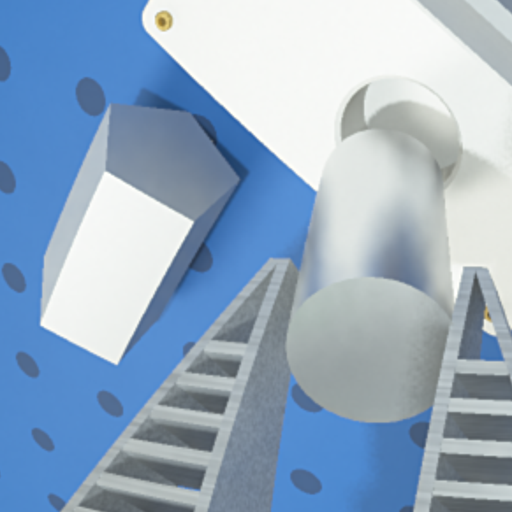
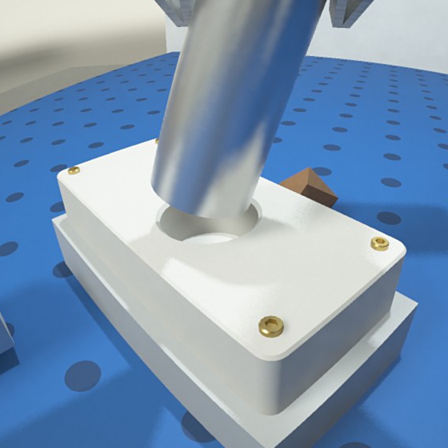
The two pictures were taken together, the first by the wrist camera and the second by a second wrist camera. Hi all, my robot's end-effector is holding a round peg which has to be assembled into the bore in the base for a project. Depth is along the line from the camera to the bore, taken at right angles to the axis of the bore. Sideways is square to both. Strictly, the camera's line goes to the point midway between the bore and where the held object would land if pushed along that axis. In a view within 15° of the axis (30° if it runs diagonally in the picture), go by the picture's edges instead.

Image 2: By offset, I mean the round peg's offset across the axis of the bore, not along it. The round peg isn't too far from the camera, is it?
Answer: No, it isn't.
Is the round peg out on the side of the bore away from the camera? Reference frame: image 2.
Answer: No
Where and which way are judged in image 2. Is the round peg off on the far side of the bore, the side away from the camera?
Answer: No
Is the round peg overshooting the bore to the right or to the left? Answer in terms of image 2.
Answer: left
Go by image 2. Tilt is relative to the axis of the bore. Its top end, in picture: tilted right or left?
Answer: right
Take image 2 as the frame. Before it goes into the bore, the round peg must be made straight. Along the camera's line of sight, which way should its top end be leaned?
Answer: Away from the camera
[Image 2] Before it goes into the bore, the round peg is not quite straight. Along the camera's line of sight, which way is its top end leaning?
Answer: Toward the camera
